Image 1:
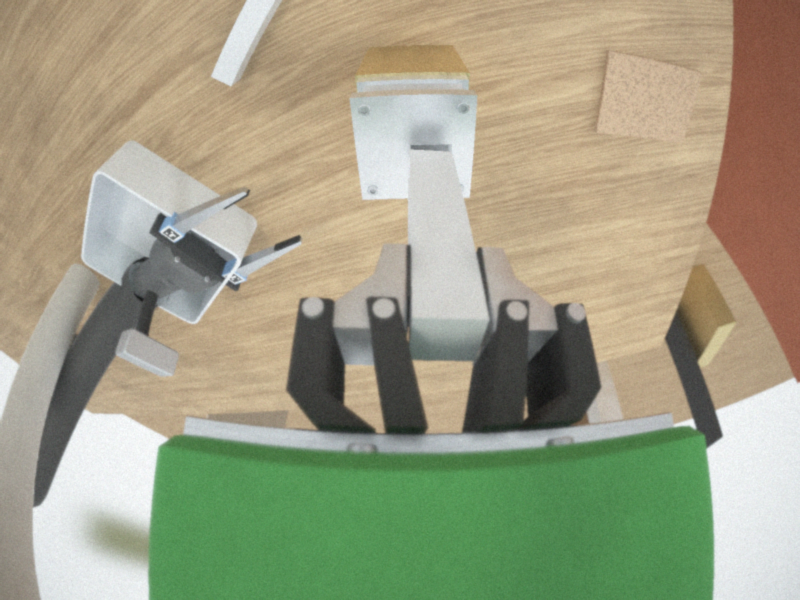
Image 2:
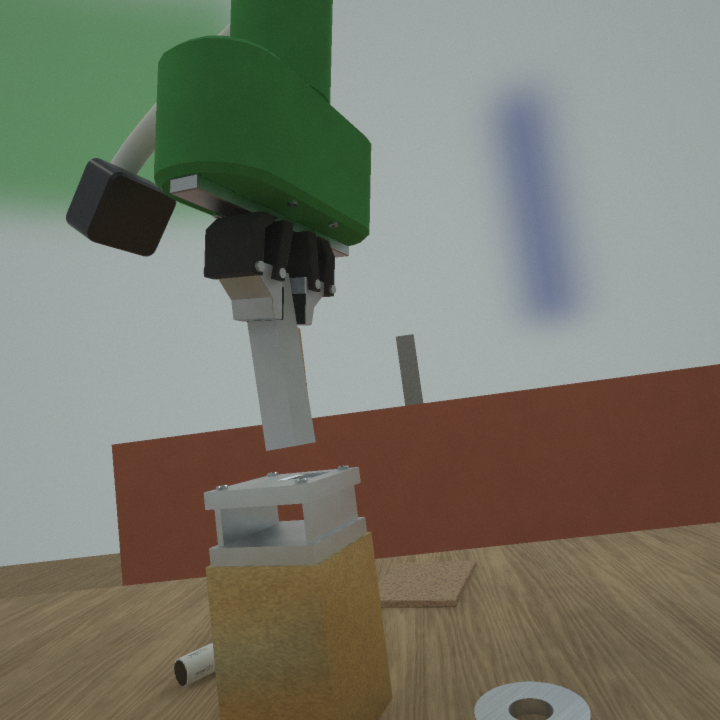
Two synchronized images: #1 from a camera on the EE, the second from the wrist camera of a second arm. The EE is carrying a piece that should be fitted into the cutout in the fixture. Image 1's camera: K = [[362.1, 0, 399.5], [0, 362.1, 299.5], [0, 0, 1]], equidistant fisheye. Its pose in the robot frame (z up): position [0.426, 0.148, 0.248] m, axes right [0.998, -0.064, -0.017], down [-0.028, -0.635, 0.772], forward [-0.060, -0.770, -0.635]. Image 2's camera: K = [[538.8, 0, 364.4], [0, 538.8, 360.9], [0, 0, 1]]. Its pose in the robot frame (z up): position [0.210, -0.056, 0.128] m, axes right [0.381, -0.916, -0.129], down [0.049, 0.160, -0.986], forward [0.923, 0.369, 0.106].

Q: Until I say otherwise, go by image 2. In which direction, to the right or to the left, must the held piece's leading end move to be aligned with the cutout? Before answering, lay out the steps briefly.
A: Leading end at [291, 446], cutout at [304, 475]
Gap along the axis ≈ 14.1 mm
Pushed straight in, it lands at [294, 476]
Its miss has a component of 10.2 px to the left
Scale that way ≈ 2.19 px/mm
Offset = 10.2 / 2.19 = 4.7 mm
So: Right
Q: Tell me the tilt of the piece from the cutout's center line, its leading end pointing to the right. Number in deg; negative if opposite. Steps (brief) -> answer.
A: Leading end at [291, 446]
50 mm back along its center line: [275, 341]
If it were straight, that would be at [279, 340]
The difference has a component of 4.2 px to the left
At about 2.13 px/mm, that's 4.2 / 2.13 = 2.0 mm
Its rear end leans asin(2.0 / 50) = 2° that way, so its leading end points to the right
So: 2
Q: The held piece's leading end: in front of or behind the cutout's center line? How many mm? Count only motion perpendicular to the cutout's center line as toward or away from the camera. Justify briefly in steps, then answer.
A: Image 2: leading end at [291, 446], cutout at [304, 475]
Image 1: leading end at [429, 169], cutout at [430, 162]
Let g be the gap along the axis, d the offset away from image 2's camera, and s the offset to the right in image 2
s ≈ -4.7 mm
In image 2 it looks 14.1 mm out along the axis: 1.0 g + 0.09 d = 14.1
In image 1 it looks -0.6 mm across the axis (right is positive): 0.9 d + 0.44 s = -0.6
Solving: g = 14.0 mm, d = 1.6 mm
So: Behind, 1.6 mm
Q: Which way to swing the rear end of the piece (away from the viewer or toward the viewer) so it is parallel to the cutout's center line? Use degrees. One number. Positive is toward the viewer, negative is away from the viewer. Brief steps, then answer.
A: If it were straight, the piece would be seen about 88° from end-on
It's seen about 90° from end-on
Its rear end leans 90 - 88 = 2° away from the viewer, so its leading end points toward the viewer
So: 2
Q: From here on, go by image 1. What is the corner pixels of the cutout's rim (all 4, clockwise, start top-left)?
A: [410, 145], [450, 145], [448, 178], [411, 179]
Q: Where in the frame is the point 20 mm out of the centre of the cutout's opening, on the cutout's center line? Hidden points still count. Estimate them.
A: [432, 186]
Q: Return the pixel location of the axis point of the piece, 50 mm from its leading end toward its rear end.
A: [437, 247]
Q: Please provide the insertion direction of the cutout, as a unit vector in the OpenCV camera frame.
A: [0.02, -0.77, 0.63]
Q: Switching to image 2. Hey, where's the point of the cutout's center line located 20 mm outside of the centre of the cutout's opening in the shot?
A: [299, 432]
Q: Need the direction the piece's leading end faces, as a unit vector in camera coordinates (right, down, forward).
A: [0.17, 0.98, -0.13]
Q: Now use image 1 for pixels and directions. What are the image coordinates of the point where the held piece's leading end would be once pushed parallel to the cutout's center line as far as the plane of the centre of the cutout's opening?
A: [427, 153]
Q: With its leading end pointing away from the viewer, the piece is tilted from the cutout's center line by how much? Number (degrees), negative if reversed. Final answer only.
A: 3
